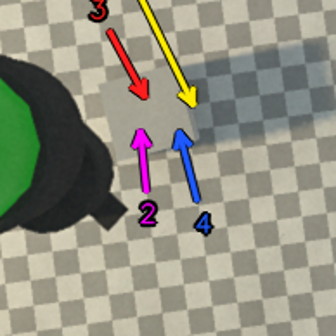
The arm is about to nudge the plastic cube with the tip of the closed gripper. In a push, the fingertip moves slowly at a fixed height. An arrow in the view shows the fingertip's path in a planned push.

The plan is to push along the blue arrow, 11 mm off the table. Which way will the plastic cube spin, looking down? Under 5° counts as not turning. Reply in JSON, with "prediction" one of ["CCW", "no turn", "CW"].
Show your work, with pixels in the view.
The push goes from (197, 200) to (179, 132).
In the view, it goes mostly up.
The center of mass is at (150, 112).
The push's line passes right of the center of mass.
Pushing up, right of the center of mass, turns it counterclockwise.
Answer: {"prediction": "CCW"}
